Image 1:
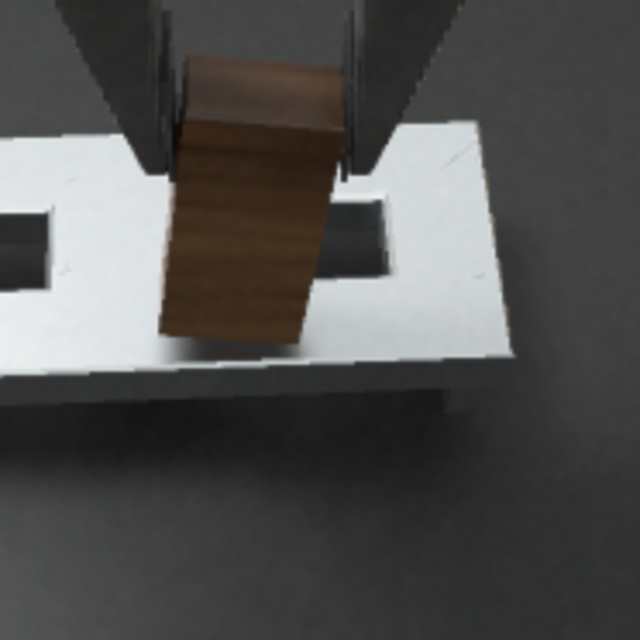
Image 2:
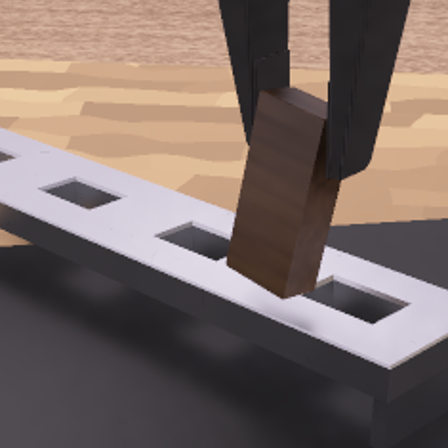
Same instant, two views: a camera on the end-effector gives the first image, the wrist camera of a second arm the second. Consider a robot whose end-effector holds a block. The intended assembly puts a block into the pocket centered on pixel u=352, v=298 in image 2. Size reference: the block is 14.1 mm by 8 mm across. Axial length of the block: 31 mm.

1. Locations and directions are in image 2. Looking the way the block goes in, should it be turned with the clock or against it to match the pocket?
Against it

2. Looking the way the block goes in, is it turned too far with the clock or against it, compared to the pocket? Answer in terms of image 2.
With it

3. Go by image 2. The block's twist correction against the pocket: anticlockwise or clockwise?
The twist correction is anticlockwise.

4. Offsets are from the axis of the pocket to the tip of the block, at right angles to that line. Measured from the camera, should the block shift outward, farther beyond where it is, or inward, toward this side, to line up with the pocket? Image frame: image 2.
Outward

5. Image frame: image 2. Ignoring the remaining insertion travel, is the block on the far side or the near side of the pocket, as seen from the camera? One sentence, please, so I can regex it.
It is on the near side.

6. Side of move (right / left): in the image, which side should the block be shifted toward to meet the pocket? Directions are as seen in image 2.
Right

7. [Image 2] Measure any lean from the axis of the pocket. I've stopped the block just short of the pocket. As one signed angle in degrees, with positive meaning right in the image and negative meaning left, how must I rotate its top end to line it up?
-9°

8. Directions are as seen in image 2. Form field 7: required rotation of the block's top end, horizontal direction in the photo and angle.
Left, 9°

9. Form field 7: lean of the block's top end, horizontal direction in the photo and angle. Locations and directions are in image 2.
Right, 9°
